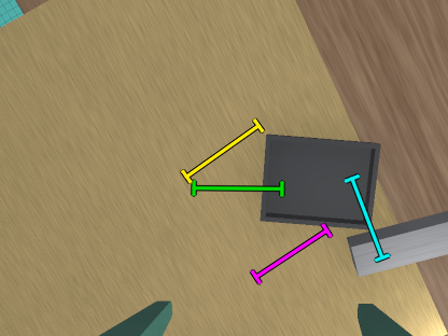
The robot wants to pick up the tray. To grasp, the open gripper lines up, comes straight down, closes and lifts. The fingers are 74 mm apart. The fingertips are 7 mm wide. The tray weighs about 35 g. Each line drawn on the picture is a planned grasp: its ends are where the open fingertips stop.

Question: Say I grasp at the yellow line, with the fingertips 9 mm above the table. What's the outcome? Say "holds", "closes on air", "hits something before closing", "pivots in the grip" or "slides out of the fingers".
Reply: closes on air
